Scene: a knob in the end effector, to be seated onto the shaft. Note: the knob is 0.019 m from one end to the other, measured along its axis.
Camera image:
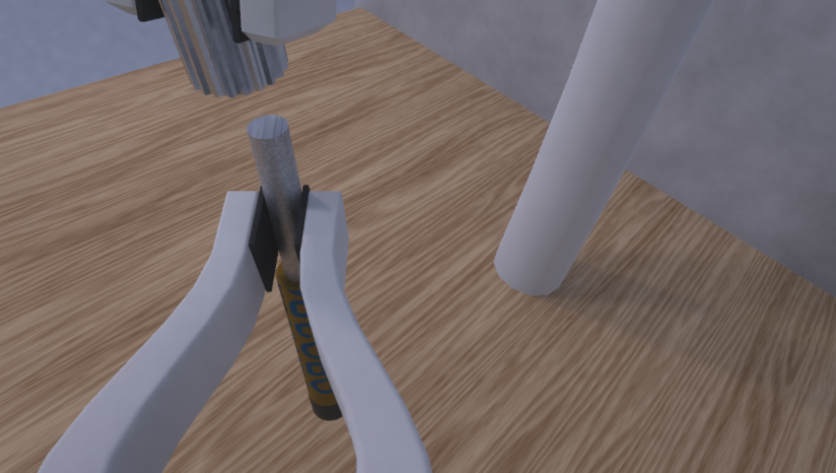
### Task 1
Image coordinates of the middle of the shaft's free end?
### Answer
[267, 126]
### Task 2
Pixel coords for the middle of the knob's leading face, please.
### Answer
[239, 69]
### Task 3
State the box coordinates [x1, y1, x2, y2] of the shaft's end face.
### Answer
[246, 114, 288, 139]
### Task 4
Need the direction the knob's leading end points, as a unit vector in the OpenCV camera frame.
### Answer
[0.06, 0.68, 0.73]
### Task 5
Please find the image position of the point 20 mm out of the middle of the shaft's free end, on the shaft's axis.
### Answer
[244, 29]
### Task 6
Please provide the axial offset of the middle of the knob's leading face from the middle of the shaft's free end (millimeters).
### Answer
11
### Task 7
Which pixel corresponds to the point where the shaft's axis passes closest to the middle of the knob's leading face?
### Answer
[255, 74]
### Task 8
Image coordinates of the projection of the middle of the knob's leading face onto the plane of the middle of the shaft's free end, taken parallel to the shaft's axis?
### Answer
[252, 122]
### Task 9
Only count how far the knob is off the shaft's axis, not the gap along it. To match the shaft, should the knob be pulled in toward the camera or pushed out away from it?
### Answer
Pulled in
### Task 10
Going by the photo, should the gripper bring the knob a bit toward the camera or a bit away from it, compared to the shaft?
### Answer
A bit toward the camera, 2 mm.
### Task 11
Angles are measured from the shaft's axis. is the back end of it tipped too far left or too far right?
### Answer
left
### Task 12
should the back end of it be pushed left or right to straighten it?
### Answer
right
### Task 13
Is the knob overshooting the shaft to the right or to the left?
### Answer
left
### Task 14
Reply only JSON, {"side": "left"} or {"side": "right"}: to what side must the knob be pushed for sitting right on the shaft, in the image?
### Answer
{"side": "right"}
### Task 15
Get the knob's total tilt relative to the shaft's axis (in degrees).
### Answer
2.9
